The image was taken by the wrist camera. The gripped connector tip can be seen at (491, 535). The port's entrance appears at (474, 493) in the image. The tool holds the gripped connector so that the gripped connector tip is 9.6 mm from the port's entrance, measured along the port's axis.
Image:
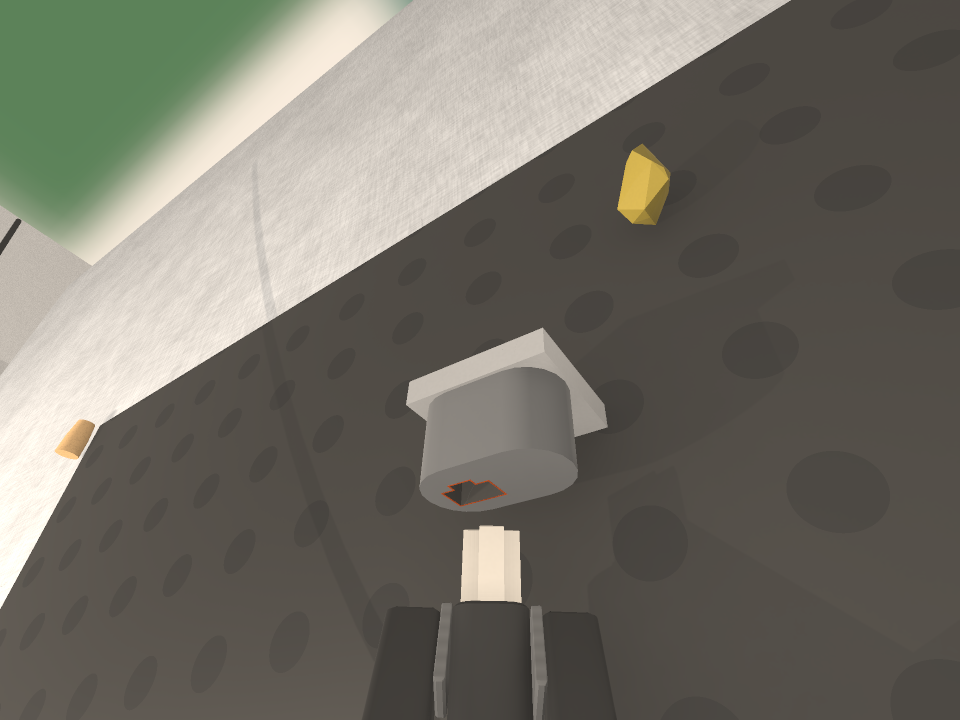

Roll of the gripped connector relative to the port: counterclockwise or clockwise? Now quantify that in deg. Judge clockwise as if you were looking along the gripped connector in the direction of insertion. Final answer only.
clockwise, 33°
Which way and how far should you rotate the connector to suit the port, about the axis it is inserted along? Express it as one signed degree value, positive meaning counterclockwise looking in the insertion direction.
+33°
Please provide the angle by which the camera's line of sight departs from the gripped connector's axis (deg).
69°
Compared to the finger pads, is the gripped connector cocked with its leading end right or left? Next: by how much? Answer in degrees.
left, 1°
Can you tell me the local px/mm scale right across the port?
4.4
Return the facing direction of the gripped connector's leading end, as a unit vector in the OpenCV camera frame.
[0.02, -0.77, 0.64]
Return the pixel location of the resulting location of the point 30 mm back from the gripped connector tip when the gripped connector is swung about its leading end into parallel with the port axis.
(488, 701)
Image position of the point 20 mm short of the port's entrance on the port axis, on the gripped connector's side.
(470, 586)
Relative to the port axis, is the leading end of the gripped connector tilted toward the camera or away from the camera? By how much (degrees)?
toward, 1°
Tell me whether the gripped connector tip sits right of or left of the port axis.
right
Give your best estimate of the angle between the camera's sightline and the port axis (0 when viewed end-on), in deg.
64°
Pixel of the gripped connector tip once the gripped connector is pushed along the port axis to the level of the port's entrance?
(492, 493)
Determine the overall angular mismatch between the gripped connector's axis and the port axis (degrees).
1°
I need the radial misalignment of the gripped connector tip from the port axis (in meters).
0.0041 m
